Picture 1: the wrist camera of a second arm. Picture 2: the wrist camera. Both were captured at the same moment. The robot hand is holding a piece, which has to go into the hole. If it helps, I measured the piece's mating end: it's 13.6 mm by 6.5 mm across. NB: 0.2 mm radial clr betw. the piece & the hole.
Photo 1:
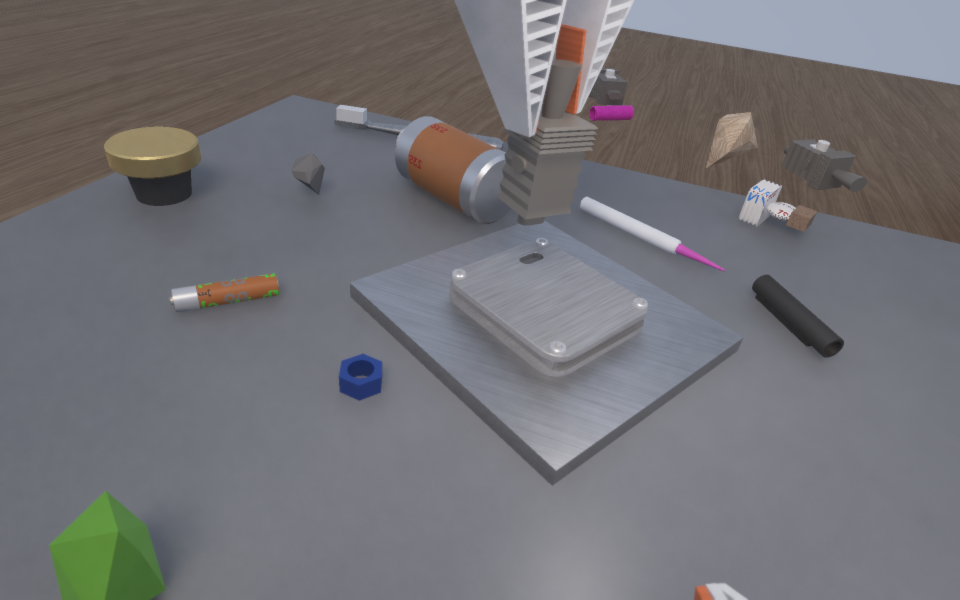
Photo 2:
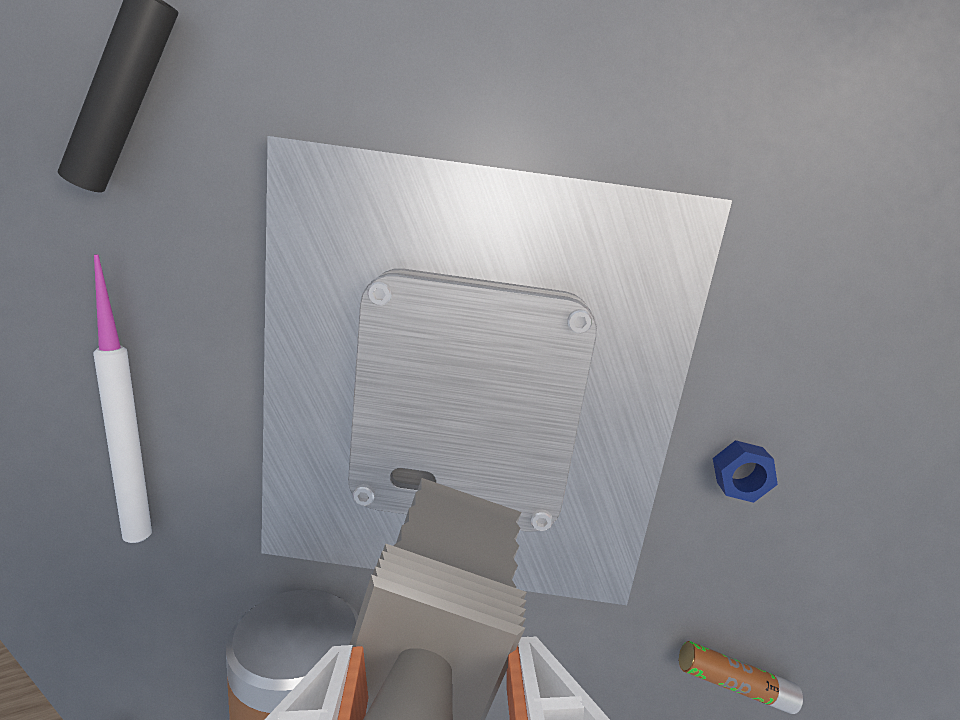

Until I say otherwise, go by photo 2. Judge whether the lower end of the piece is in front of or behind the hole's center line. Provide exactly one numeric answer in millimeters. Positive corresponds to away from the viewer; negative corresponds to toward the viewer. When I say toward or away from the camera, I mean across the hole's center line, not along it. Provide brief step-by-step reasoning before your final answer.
Photo 2: tip at [462, 514], hole at [413, 480]
Photo 1: tip at [530, 221], hole at [531, 258]
Let g be the gap along the axis, d the offset away from photo 2's camera, and s the offset to the right in photo 2
s ≈ 15.2 mm
In photo 2 it looks 4.6 mm out along the axis: 0.52 g + 0.85 d - 0.07 s = 4.6
In photo 1 it looks 15.7 mm out along the axis: 0.86 g + 0.37 d - 0.36 s = 15.7
Solving: g = 29.5 mm, d = -11.4 mm
Answer: -11.4

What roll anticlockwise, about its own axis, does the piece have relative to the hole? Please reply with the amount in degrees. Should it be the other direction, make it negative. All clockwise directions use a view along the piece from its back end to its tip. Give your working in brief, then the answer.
Across its tip, its midline runs from [437, 506] to [486, 523]
Matched to the hole, that would run from [436, 510] to [487, 519]
So it's rolled about 10° clockwise
Answer: -10

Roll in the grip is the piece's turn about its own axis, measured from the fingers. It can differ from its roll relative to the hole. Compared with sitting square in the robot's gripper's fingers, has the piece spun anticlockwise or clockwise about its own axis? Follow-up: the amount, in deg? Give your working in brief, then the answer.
Across its tip, its midline runs from [437, 506] to [486, 523]
Square in the fingers, that would run from [436, 513] to [487, 516]
So it's rolled about 19° clockwise
Answer: clockwise, 19 deg

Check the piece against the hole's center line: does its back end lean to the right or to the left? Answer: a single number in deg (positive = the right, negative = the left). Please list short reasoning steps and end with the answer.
Tip at [462, 514]
50 mm back along its center line: [420, 682]
If it were straight, that would be at [438, 686]
The difference has a component of 18.2 px to the left
At about 6.08 px/mm, that's 18.2 / 6.08 = 3.0 mm
Its back end leans asin(3.0 / 50) = 3° that way, so its tip points to the right
Answer: -3

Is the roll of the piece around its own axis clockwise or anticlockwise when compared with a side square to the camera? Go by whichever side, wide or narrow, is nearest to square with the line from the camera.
clockwise
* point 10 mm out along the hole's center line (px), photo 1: [534, 240]
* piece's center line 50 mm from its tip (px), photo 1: [554, 107]
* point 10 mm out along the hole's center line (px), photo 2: [407, 497]
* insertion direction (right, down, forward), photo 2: [0.05, -0.31, 0.95]
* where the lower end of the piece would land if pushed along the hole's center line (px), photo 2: [469, 458]
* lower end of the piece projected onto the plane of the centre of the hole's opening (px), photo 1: [521, 277]

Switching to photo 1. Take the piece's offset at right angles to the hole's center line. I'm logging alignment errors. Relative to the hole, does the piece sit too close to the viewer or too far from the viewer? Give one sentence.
It sits too close to the viewer.

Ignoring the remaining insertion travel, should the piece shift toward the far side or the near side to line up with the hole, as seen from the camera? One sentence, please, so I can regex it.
It should shift toward the far side.
